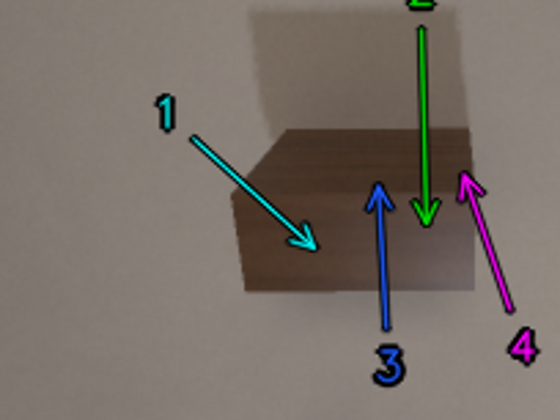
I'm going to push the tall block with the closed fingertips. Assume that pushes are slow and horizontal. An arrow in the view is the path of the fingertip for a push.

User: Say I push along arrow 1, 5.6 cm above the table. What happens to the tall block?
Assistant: It slides, and turns counterclockwise by about 25° (seen from above).
